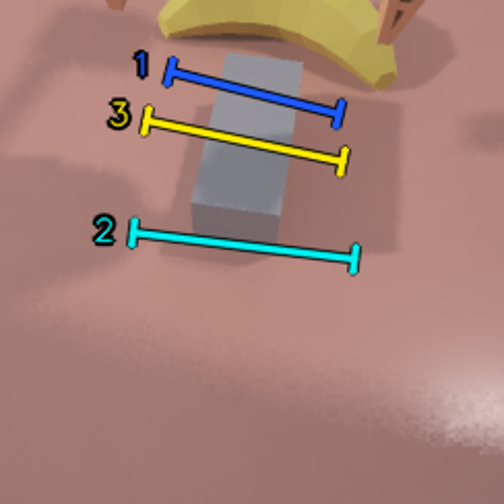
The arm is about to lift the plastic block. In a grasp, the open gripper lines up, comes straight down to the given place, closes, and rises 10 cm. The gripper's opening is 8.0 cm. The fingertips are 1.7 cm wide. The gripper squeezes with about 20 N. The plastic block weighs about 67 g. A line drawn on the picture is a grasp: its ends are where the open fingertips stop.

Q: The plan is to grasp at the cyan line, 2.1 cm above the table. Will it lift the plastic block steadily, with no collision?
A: No.
